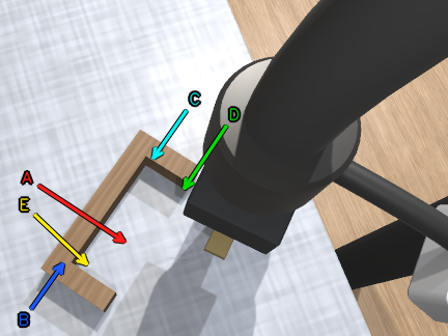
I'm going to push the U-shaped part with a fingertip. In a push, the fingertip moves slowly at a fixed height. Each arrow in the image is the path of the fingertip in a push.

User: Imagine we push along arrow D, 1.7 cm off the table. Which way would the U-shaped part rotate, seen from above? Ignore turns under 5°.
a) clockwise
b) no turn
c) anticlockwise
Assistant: a
